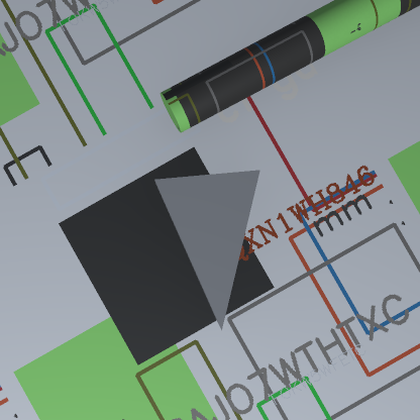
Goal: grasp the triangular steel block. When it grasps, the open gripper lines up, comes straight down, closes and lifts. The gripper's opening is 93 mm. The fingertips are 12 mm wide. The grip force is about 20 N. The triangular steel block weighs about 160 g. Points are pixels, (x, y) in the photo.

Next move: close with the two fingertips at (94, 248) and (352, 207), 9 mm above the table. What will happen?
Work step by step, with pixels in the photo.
Way in: clear.
The fingers overlap it by 14 mm from their tips.
Width at the pads: 26 mm
Once gripped, the pads press on it about 20° from head-on.
Weight: about 160 g
Center of mass: (209, 226), 1 mm horizontally from the middle of where it's gripped
The pads can hold that.
Answer: It's held firmly, and lifts cleanly.
